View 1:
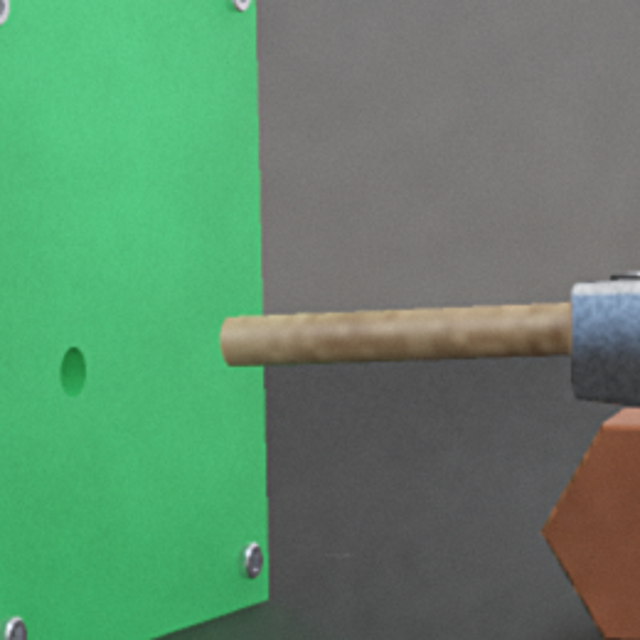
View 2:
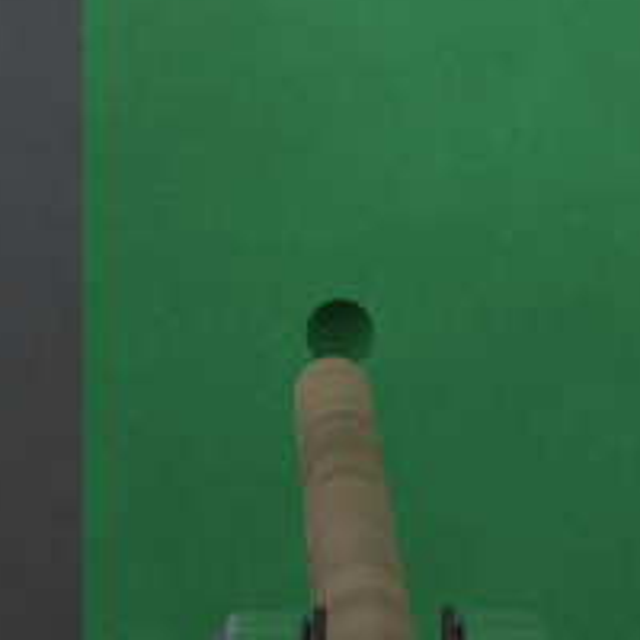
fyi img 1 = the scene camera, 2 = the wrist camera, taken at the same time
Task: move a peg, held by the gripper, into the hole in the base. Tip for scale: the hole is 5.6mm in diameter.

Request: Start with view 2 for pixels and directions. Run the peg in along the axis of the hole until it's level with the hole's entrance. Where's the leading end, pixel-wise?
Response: (338, 285)
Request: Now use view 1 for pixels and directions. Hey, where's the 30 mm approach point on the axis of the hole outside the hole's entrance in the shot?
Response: (319, 381)
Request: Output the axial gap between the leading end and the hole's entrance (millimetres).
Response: 20 mm
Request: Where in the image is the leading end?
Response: (230, 342)
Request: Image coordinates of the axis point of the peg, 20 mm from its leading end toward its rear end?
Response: (407, 335)
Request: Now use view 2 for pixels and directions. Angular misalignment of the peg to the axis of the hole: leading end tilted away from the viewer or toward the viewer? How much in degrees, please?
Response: away, 3 deg
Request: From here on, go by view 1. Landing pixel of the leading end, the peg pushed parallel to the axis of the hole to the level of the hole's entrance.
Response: (71, 337)
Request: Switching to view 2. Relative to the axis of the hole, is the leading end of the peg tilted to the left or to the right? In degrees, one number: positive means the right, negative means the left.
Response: -4
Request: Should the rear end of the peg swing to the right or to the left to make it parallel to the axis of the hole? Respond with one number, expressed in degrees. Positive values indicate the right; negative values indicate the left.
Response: -4
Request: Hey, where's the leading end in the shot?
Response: (332, 395)
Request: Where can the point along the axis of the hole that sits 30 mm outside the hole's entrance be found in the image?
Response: (330, 524)
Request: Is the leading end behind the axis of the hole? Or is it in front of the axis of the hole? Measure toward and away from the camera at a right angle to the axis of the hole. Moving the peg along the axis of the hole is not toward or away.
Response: in front
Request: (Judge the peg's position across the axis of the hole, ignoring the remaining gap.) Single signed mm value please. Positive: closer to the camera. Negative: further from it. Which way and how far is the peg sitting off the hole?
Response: 4
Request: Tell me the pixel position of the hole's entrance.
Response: (340, 333)
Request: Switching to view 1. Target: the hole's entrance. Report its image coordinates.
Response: (73, 372)
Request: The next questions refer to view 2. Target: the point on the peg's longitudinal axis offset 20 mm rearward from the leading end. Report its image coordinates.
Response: (349, 523)
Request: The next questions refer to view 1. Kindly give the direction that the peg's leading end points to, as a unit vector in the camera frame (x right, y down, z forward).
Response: [-0.86, 0.03, 0.50]
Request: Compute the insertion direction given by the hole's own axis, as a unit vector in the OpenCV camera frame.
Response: [-0.82, -0.03, 0.56]
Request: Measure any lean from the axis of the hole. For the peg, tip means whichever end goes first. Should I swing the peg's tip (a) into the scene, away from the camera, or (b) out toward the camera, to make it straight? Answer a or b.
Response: a
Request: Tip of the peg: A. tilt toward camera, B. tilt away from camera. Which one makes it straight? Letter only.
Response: B
